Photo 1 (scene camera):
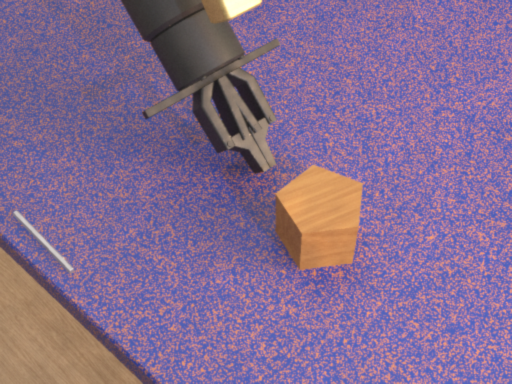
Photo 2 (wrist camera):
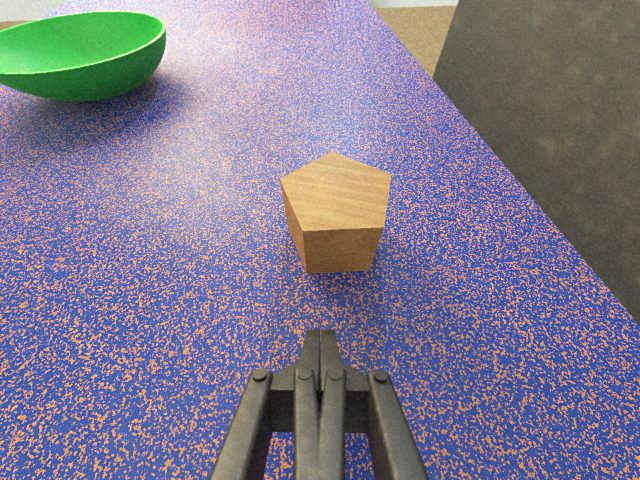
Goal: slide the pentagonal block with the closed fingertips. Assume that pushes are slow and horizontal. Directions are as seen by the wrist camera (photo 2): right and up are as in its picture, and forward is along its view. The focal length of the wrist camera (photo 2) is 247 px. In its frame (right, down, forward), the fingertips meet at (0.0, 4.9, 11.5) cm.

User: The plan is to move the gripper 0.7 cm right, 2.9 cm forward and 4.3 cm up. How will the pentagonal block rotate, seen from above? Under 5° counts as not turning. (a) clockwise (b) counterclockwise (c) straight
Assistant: c
